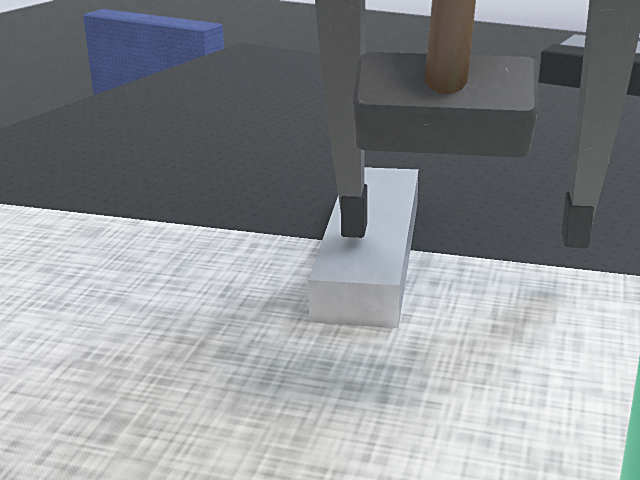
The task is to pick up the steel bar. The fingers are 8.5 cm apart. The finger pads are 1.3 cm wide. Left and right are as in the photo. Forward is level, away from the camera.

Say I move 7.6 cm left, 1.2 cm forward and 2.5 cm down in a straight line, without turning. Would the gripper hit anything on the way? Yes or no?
Yes
